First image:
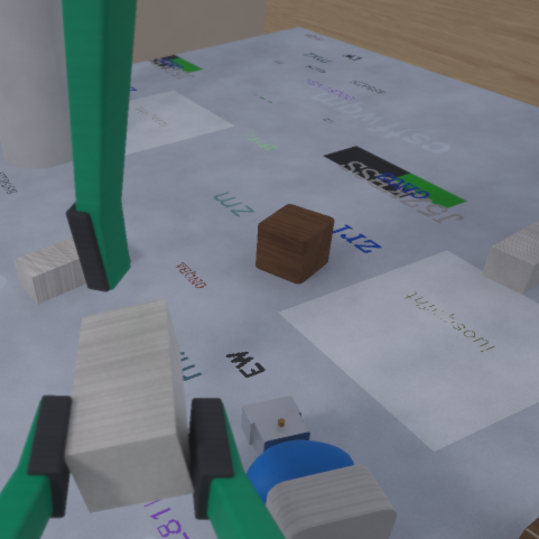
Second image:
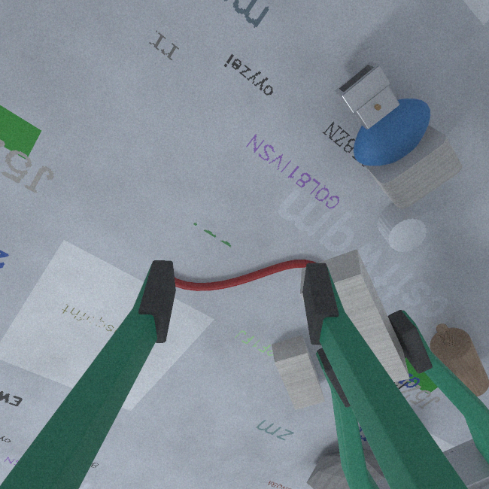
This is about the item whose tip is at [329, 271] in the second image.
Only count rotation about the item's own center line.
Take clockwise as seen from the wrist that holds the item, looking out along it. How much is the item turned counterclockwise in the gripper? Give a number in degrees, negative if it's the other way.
16
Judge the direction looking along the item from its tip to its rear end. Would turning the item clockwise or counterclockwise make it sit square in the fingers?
counterclockwise
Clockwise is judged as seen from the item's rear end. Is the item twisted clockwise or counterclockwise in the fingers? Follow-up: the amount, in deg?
16° counterclockwise
